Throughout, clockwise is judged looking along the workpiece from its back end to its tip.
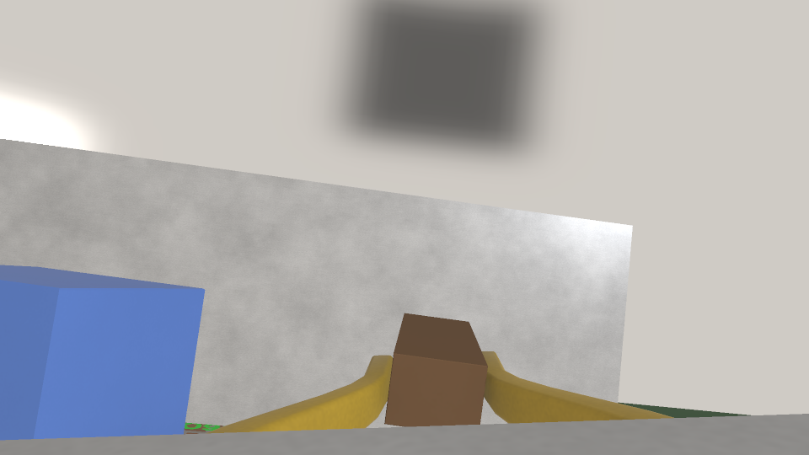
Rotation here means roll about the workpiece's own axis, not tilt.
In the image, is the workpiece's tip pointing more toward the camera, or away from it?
away
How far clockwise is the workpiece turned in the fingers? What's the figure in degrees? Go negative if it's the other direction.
10
